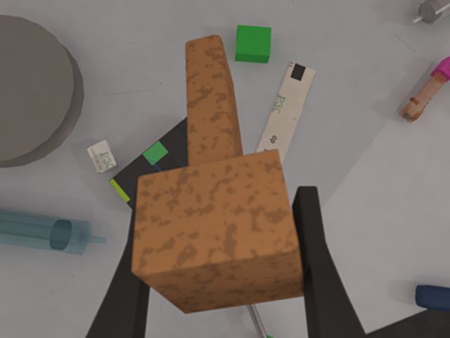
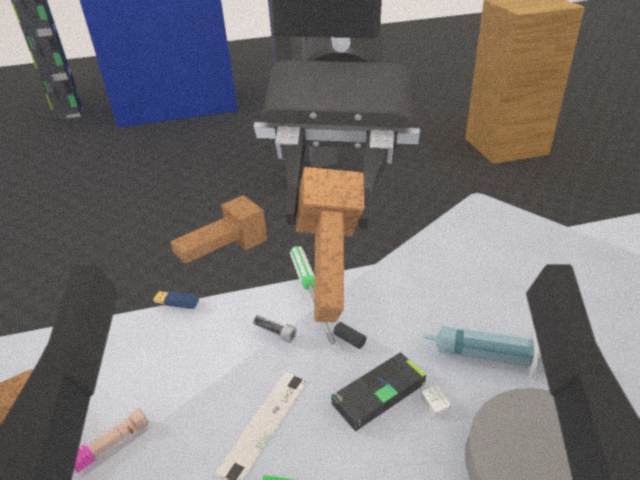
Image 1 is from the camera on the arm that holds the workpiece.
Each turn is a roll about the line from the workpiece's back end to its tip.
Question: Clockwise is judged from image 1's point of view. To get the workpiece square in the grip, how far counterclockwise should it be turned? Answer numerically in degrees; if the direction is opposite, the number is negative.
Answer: -12
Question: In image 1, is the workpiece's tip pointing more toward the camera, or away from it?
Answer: Away
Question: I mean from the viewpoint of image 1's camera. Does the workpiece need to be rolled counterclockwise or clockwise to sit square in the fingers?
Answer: Clockwise
